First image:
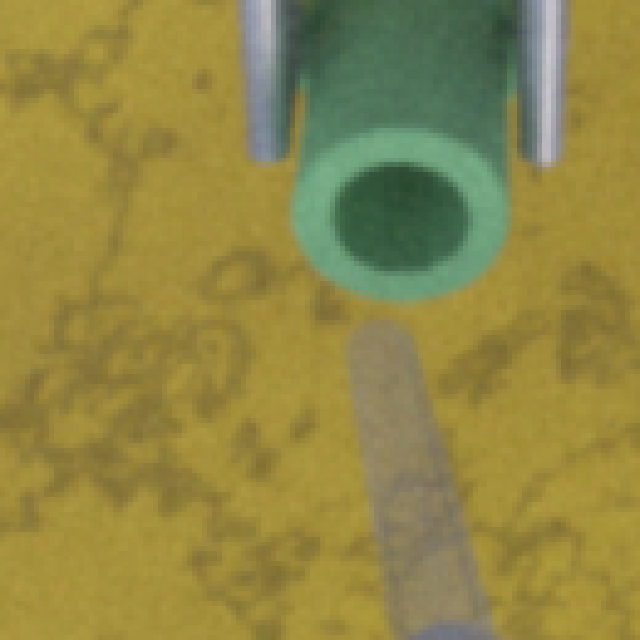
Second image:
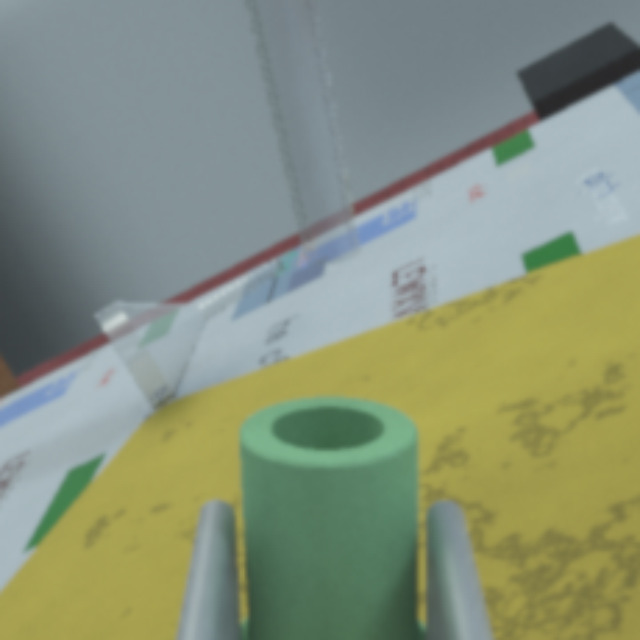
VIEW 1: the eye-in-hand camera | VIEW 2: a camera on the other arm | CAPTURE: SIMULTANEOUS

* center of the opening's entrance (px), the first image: (400, 219)
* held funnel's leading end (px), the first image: (380, 347)
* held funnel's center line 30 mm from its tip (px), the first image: (432, 584)
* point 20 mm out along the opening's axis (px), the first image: (393, 352)
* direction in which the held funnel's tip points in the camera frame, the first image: [-0.05, -0.56, 0.82]
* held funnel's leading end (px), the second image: (333, 255)
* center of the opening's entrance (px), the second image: (327, 427)
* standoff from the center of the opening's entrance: 21.3 mm
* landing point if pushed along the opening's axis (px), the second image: (336, 432)
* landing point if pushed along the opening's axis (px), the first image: (388, 205)
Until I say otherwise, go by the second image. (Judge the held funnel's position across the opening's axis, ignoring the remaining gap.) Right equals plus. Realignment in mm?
-1.1 mm
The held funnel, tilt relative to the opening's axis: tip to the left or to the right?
right
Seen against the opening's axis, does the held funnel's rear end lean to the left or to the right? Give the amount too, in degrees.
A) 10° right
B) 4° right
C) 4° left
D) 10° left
D
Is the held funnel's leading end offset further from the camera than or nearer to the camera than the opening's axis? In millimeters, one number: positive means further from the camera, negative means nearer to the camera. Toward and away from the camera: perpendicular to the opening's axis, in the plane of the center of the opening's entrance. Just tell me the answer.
-1.6
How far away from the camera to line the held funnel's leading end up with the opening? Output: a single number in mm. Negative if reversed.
1.6
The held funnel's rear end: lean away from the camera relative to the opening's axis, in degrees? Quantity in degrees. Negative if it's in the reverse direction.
-2
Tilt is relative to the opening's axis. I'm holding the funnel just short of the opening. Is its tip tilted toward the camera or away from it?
Away from the camera.
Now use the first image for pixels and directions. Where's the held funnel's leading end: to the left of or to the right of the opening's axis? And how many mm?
left, 1.2 mm
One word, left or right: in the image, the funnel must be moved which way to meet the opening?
right
